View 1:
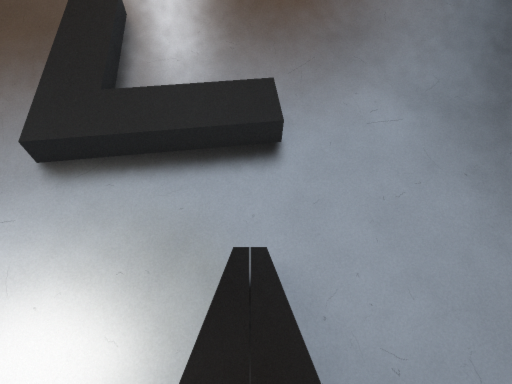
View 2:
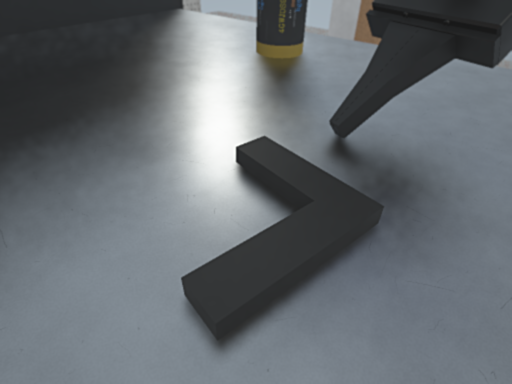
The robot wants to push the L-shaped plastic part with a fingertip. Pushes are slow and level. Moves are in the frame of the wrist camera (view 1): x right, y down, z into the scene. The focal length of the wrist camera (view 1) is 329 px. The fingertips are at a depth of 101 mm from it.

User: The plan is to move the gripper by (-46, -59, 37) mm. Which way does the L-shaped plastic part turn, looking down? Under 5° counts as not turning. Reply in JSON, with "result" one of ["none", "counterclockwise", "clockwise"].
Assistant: {"result": "none"}

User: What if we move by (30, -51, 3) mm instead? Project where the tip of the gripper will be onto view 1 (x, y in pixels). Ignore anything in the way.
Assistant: (343, 104)
